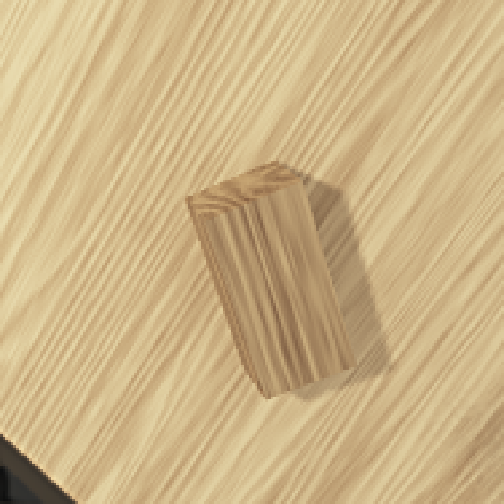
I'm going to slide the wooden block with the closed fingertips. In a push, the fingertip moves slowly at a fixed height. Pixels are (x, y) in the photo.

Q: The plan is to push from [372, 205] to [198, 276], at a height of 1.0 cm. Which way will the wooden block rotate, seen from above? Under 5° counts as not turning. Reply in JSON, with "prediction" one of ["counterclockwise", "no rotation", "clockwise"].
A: {"prediction": "counterclockwise"}
